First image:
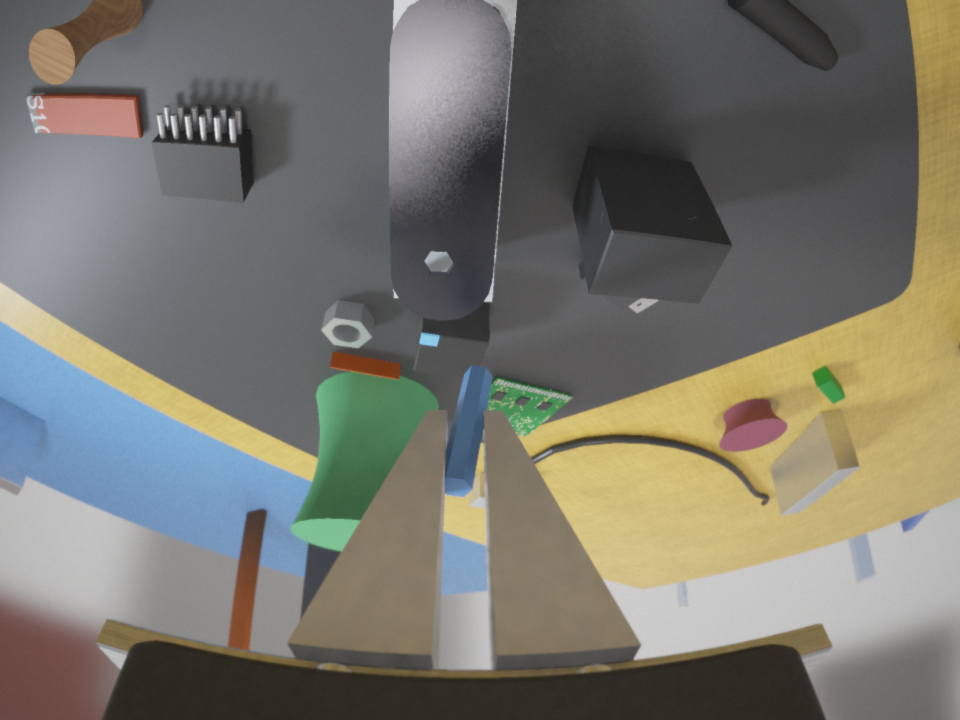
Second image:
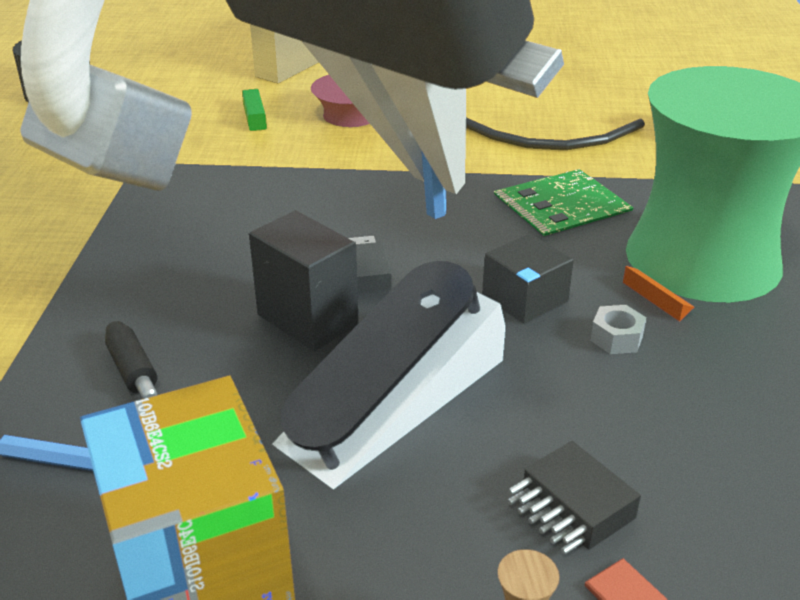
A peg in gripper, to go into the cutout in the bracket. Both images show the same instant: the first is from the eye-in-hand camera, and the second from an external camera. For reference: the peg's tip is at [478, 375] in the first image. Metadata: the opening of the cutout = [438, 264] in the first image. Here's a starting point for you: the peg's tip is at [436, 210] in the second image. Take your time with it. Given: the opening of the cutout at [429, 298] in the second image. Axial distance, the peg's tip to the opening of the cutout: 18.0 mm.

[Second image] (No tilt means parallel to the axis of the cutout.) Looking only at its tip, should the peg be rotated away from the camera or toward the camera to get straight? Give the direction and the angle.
Toward the camera, 5°
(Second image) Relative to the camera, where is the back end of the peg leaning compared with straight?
Toward the camera
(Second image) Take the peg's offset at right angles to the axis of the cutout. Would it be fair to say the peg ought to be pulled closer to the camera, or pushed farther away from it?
pulled
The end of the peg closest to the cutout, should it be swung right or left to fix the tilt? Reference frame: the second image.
It should be swung right.
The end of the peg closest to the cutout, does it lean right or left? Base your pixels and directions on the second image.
It leans left.
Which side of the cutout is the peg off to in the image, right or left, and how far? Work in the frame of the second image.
Right, 11.7 mm
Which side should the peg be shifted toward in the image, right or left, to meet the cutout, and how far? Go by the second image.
Left, 11.7 mm
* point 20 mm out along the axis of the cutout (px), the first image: [434, 300]
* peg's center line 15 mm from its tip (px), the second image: [434, 183]
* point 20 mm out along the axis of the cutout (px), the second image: [418, 263]
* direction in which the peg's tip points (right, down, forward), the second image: [0.08, 0.59, 0.80]
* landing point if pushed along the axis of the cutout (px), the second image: [445, 243]
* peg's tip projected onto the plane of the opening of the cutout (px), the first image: [477, 338]
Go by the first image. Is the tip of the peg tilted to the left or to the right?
The tip is tilted to the right.
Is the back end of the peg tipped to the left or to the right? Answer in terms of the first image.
left
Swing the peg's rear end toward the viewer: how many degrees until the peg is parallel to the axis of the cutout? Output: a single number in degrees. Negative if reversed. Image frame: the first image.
2
